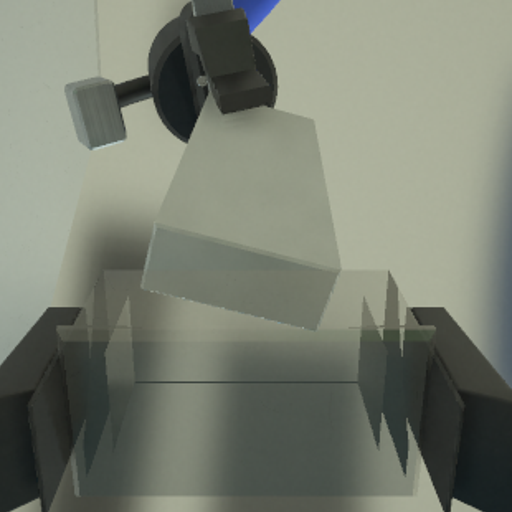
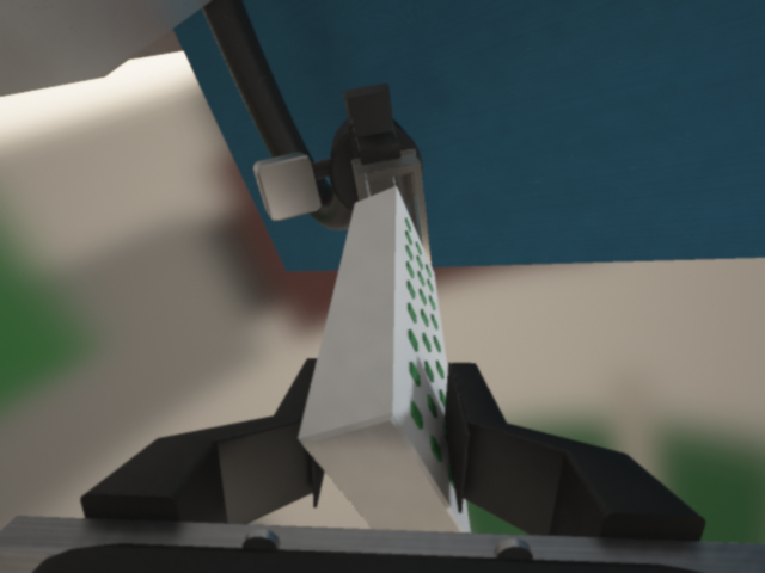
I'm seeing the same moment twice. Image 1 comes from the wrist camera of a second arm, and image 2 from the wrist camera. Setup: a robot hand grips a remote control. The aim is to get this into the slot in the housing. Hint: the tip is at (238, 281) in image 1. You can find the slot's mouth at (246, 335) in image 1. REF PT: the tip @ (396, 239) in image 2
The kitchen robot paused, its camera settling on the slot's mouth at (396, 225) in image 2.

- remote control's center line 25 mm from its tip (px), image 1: (244, 232)
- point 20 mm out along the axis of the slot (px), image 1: (246, 291)
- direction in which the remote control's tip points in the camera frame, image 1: [-0.05, 0.43, -0.90]
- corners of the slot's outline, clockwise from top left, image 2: (368, 182), (411, 175), (422, 264), (383, 271)
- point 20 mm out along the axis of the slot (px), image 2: (401, 240)
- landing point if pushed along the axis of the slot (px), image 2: (391, 223)
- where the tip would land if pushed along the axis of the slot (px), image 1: (237, 325)
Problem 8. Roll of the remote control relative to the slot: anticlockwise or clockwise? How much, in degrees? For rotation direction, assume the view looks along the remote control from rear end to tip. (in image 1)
15 degrees anticlockwise
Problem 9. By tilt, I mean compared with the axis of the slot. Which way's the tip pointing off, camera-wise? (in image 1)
Away from the camera.
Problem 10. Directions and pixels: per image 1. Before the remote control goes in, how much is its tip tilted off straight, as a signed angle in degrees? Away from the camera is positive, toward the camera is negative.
+7°
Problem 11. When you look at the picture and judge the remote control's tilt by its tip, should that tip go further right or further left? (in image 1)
The tip should go further right.
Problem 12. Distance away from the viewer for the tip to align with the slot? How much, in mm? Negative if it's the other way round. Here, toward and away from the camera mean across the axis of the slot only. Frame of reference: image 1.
+2
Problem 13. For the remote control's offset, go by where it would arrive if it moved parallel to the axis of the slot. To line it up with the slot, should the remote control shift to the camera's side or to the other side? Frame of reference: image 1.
the other side
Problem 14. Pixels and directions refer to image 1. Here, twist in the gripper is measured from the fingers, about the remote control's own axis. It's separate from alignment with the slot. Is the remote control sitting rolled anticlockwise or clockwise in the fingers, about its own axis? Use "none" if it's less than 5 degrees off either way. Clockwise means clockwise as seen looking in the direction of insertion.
anticlockwise
